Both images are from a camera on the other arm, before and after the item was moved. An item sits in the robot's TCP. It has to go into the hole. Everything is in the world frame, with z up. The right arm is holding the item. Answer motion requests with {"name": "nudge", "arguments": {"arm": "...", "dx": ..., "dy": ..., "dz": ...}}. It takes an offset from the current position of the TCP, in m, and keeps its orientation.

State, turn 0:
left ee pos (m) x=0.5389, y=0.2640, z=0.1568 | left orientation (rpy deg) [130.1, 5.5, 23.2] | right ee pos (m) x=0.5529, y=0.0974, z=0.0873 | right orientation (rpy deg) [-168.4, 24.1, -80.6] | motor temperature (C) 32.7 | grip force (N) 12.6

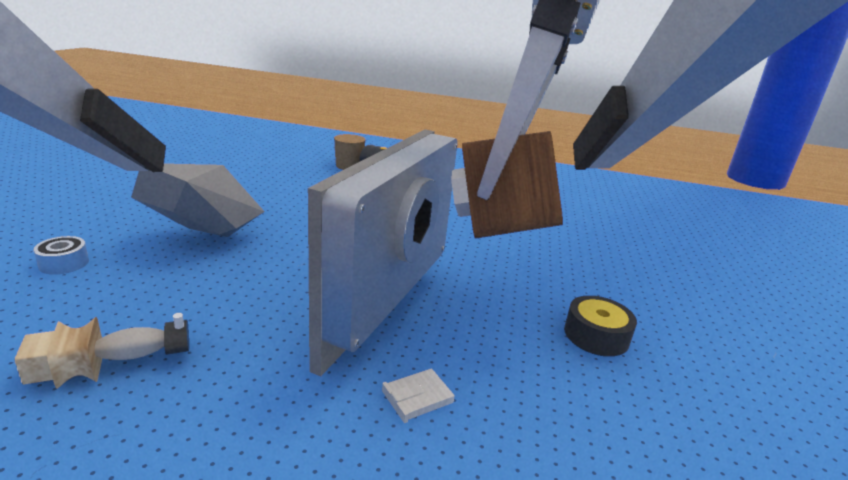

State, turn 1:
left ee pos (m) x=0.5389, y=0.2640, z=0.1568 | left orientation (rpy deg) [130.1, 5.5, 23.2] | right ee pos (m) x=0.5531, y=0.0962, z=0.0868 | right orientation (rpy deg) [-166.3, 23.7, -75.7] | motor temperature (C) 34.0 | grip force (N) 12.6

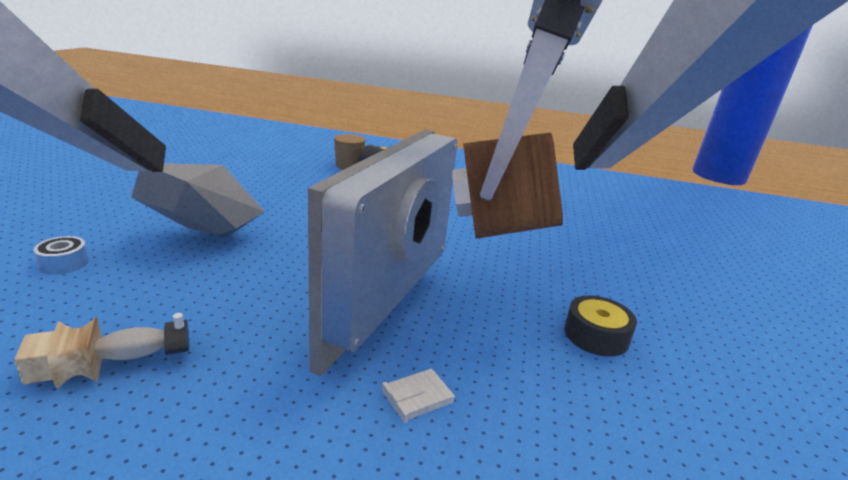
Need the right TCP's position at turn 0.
x=0.5529, y=0.0974, z=0.0873
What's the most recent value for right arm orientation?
[-166.3, 23.7, -75.7]
